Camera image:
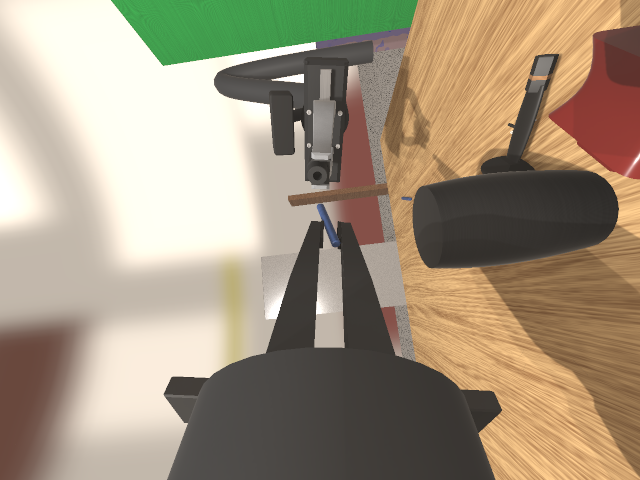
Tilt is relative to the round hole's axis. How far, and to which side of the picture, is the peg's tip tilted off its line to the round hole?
14° to the left

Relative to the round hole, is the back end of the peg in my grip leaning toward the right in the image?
Yes

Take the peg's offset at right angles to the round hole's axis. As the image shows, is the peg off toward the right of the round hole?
Yes

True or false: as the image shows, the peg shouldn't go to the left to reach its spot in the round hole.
False

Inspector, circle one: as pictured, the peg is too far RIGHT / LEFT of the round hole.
Right

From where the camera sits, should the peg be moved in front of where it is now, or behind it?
in front

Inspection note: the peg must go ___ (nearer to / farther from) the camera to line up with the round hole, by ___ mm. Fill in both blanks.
Nearer to, 11.7 mm
